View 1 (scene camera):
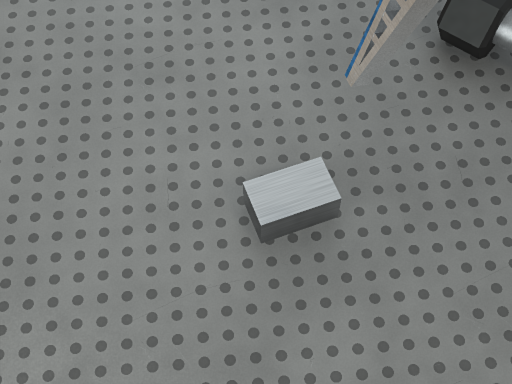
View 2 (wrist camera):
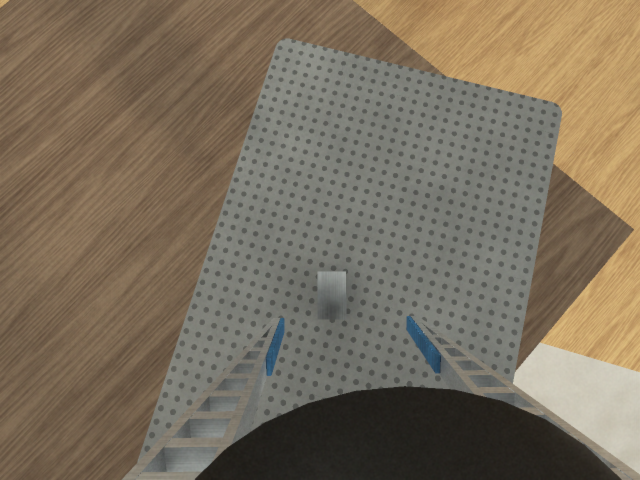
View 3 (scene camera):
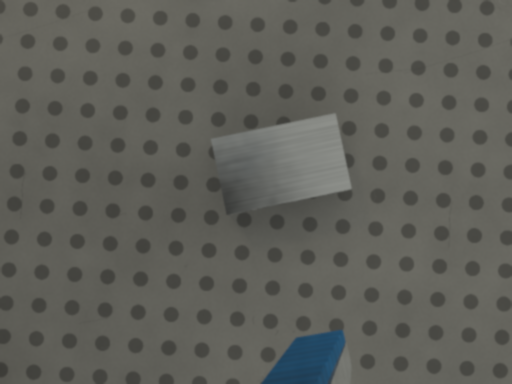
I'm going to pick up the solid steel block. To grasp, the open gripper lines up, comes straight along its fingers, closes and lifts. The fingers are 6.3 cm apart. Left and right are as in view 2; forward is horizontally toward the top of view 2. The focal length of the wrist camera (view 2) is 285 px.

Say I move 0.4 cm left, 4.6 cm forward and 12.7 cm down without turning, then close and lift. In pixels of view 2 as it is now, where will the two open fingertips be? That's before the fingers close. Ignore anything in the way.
(298, 255) and (363, 254)

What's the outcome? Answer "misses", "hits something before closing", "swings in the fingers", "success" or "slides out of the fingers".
misses

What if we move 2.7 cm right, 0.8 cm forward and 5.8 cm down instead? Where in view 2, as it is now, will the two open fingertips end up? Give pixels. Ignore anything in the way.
(333, 300) and (421, 298)

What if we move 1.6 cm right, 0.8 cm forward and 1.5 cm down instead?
(316, 305) and (426, 303)
